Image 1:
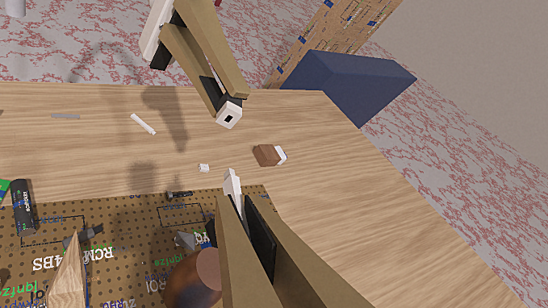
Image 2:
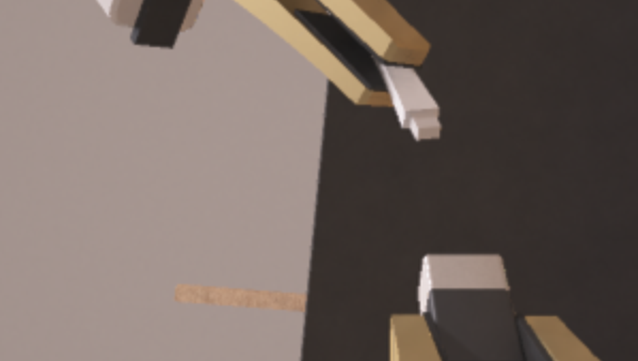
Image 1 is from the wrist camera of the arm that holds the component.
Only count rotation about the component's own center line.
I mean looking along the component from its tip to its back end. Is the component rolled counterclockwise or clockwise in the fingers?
Counterclockwise

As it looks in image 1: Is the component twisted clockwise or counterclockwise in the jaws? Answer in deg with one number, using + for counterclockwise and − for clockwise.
-26

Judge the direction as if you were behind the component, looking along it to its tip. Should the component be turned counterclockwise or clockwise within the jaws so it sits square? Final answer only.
Counterclockwise

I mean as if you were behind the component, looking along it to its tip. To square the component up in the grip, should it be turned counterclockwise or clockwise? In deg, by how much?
Counterclockwise, 26 degrees
